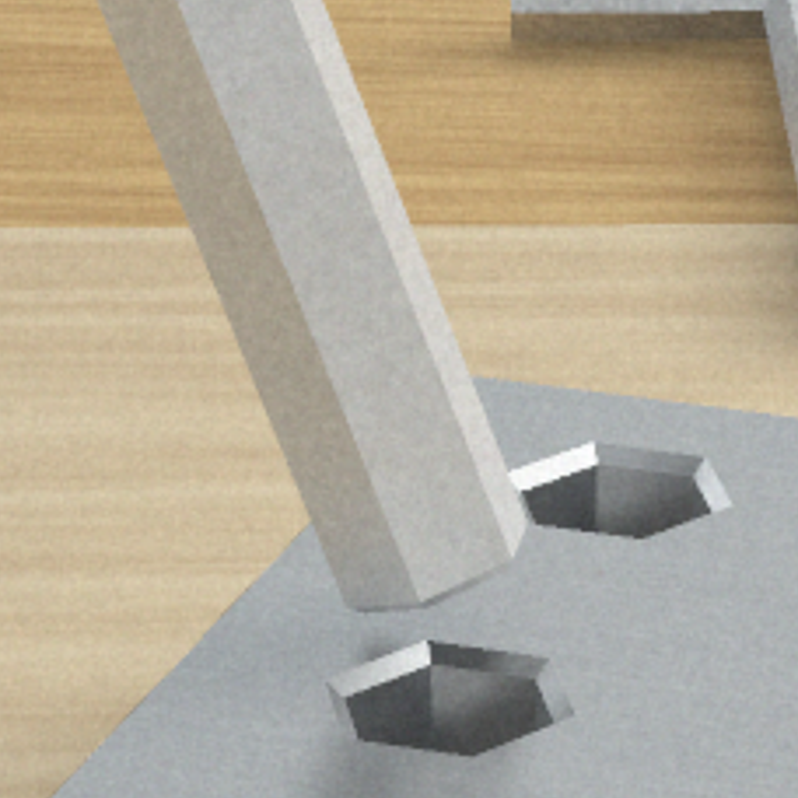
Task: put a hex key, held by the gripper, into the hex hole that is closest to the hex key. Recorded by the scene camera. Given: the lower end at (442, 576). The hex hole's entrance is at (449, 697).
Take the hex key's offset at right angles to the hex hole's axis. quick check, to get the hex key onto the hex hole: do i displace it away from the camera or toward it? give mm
toward the camera, 6.9 mm
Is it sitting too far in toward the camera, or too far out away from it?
Too far out away from it
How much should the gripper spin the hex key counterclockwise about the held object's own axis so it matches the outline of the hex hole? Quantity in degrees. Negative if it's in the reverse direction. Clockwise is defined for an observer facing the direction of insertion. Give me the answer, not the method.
+18
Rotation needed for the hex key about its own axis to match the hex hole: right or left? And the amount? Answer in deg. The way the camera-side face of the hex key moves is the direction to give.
right, 18 degrees
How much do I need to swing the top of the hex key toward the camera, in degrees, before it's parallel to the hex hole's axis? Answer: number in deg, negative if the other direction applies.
+8
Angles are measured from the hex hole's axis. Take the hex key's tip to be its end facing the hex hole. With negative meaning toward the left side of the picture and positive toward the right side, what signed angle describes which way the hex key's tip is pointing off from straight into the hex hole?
+19°
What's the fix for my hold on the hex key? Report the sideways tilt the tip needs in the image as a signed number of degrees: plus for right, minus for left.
-19°
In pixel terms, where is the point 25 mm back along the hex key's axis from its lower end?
(251, 102)
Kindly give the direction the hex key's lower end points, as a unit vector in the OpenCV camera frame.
[0.32, 0.88, 0.35]
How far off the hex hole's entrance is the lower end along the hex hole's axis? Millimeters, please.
3.2 mm
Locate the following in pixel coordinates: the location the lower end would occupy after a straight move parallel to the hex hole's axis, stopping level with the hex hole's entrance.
(443, 634)
